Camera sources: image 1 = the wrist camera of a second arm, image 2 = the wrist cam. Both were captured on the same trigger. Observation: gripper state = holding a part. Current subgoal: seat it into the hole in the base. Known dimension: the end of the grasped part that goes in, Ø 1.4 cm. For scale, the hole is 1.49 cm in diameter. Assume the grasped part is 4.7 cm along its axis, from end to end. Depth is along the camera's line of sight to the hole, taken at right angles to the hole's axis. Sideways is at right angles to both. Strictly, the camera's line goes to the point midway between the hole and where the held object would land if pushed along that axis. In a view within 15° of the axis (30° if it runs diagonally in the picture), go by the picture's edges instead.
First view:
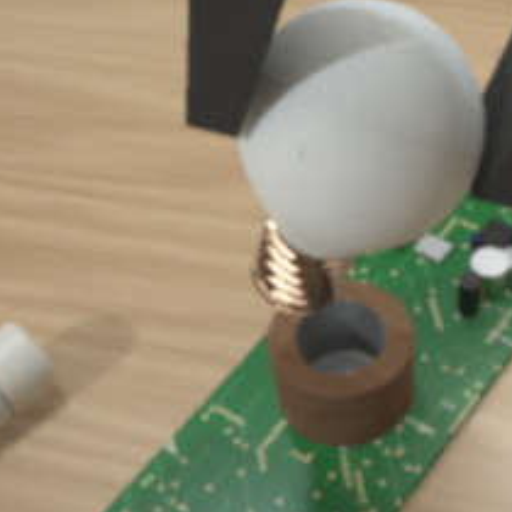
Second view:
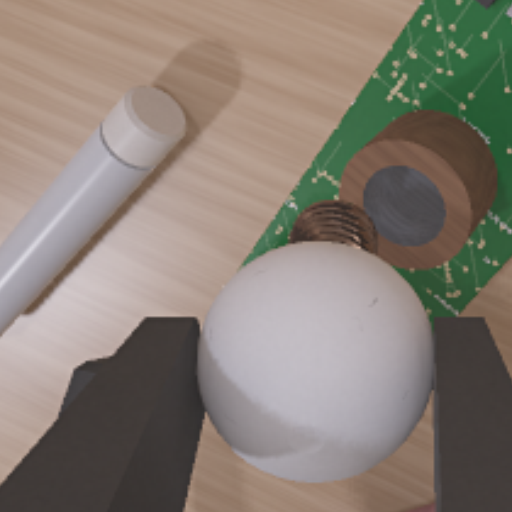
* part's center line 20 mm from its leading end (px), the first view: [332, 191]
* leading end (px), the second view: [334, 235]
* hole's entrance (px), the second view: [403, 206]
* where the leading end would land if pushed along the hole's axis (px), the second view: [370, 199]
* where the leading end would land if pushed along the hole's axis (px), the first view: [303, 335]
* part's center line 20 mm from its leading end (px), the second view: [324, 307]
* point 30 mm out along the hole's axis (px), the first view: [326, 203]
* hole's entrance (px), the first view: [340, 336]
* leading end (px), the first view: [294, 278]
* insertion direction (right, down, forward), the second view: [0.36, -0.40, 0.84]
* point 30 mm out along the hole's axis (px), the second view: [326, 292]
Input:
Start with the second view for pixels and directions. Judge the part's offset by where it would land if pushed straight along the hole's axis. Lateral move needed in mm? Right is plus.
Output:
4.9 mm
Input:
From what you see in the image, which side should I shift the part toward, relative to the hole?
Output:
The right
